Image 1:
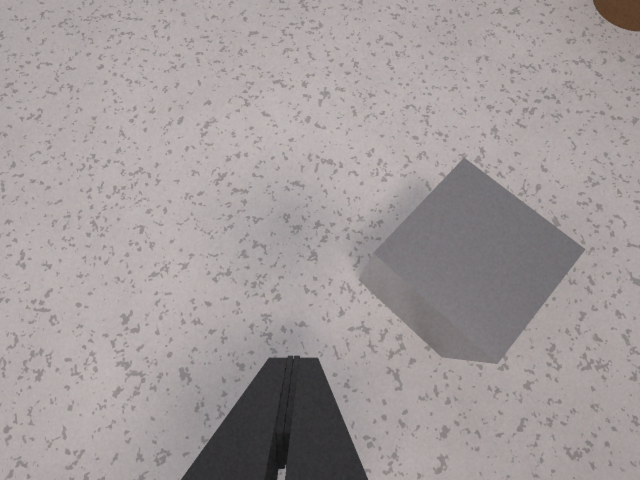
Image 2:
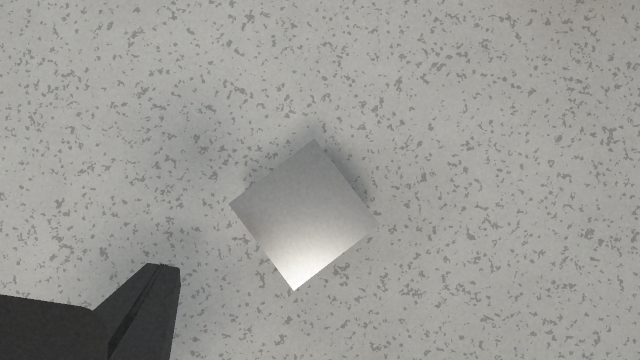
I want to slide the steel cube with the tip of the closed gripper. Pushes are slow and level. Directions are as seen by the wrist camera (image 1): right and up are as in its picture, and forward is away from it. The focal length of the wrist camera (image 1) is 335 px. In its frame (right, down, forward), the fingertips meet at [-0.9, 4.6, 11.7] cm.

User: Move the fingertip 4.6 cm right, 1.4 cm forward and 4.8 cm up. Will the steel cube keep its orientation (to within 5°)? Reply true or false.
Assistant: false
